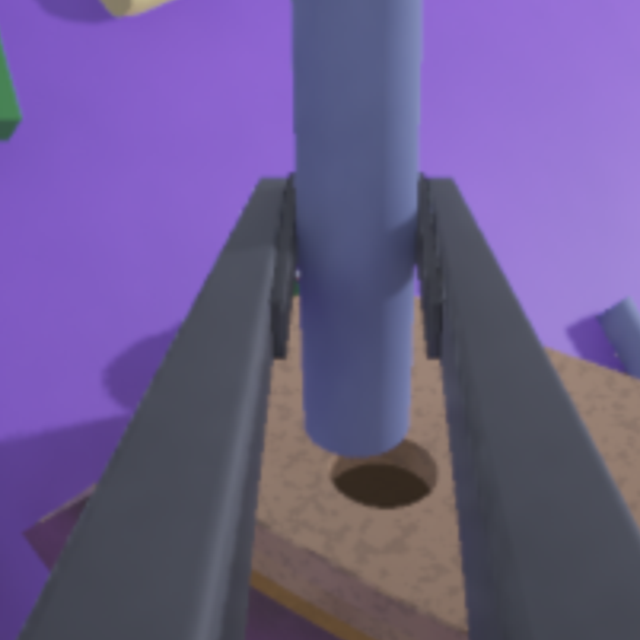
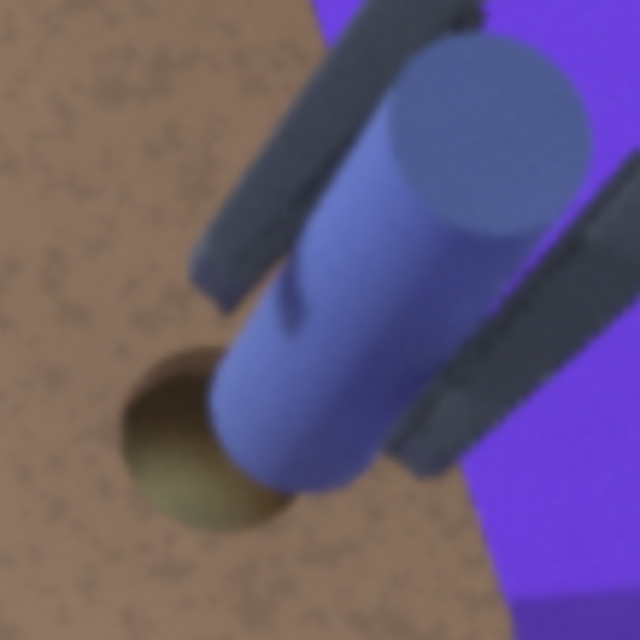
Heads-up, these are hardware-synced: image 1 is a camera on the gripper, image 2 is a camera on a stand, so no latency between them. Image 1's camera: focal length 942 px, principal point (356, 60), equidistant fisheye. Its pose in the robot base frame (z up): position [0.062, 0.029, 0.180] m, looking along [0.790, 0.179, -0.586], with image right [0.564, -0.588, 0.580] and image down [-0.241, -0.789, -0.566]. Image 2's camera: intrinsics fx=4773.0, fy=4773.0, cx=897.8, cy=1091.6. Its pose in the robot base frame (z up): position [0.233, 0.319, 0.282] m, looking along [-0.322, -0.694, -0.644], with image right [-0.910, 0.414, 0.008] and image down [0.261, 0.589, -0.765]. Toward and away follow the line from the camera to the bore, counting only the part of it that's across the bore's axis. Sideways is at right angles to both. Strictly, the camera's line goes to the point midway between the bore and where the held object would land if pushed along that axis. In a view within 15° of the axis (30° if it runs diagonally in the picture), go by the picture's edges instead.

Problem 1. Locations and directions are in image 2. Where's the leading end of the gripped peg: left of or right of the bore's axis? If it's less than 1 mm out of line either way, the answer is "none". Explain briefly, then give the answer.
Leading end at (300, 408), bore at (217, 439)
Gap along the axis ≈ 11.0 mm
Pushed straight in, it lands at (278, 454)
Its miss has a component of 61.9 px right
Scale that way ≈ 12.84 px/mm
Offset = 61.9 / 12.84 = 4.8 mm
Final answer: Right
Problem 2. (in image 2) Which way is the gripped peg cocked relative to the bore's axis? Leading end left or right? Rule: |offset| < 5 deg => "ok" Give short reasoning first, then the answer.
Leading end at (300, 408)
50 mm back along its center line: (452, 189)
If it were straight, that would be at (418, 162)
The difference has a component of 41.4 px right
At about 15.07 px/mm, that's 41.4 / 15.07 = 2.7 mm
Its rear end leans asin(2.7 / 50) = 3° that way, so its leading end points left
Final answer: ok
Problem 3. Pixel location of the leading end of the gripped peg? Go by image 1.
(356, 421)
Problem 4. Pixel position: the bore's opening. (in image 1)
(383, 470)
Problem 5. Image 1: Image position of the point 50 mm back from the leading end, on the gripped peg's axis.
(356, 60)
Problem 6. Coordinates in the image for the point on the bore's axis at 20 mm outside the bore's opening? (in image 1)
(394, 359)
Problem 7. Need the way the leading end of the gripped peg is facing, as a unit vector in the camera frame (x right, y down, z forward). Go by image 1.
[0.00, 0.94, 0.33]
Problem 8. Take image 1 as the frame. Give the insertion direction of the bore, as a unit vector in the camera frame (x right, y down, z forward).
[-0.06, 0.94, 0.33]
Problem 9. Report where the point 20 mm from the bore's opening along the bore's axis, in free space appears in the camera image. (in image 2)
(255, 353)
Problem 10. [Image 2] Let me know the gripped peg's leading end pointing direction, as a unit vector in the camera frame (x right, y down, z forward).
[-0.32, 0.16, 0.93]
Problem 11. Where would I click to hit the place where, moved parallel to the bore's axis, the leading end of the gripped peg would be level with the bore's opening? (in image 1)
(352, 480)
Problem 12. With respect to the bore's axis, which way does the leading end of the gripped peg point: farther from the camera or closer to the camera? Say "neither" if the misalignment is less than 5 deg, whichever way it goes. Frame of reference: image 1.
neither
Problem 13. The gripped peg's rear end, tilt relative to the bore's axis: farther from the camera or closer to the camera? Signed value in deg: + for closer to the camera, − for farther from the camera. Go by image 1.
0
